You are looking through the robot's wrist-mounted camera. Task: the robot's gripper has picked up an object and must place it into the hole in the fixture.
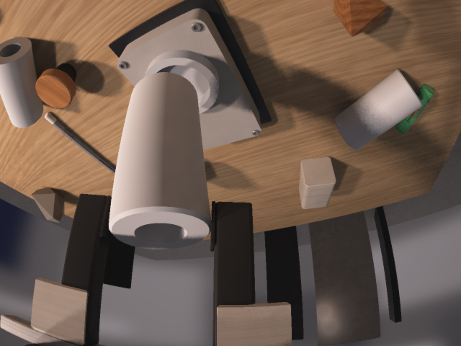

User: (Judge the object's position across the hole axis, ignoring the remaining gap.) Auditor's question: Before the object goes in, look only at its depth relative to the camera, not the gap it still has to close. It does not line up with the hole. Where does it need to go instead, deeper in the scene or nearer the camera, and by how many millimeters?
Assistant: Deeper in the scene, 11.2 mm

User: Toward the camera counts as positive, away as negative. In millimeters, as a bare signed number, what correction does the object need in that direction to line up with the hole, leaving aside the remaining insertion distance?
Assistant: -11.2

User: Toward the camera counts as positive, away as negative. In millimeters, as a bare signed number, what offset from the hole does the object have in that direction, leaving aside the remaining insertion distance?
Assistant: 11.2

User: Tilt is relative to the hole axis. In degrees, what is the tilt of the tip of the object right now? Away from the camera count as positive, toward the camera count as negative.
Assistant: +7°

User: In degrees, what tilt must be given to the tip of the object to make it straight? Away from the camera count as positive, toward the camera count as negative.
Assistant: -7°

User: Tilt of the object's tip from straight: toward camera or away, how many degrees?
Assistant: Away, 7°

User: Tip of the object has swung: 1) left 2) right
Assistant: 1

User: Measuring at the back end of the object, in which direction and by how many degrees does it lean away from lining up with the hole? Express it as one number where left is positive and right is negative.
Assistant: -6°

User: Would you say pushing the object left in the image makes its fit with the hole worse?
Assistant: Yes
